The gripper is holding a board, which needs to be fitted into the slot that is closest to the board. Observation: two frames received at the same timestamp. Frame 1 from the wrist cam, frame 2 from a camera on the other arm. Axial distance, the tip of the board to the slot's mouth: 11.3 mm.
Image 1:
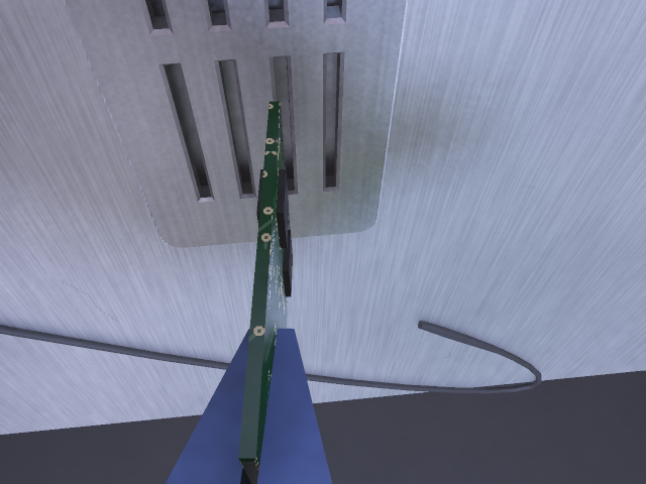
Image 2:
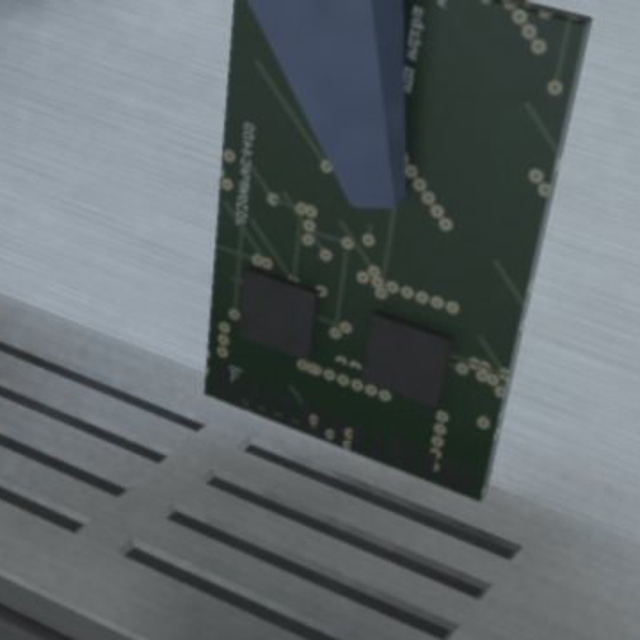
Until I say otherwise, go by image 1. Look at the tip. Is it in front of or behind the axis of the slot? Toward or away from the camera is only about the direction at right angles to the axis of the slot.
in front
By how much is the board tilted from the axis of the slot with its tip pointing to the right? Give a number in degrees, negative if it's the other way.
6
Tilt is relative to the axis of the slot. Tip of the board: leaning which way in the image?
Right
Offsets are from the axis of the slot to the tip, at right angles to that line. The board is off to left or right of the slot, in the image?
Left
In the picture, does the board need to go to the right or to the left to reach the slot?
It needs to go to the right.
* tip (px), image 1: [281, 175]
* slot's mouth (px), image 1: [285, 134]
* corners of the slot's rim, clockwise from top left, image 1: [273, 60], [287, 59], [295, 192], [284, 193]
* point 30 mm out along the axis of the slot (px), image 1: [299, 272]
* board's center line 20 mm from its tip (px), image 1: [275, 275]
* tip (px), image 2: [339, 443]
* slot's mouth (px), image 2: [340, 530]
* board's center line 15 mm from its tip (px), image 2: [357, 323]
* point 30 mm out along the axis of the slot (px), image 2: [393, 283]
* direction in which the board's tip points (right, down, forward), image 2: [0.00, 0.75, 0.66]
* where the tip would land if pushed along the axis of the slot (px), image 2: [321, 531]
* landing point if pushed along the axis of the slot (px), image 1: [277, 129]
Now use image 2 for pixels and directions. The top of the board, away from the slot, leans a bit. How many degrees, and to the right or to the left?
3° to the left
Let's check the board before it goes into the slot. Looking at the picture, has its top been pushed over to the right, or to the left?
Left
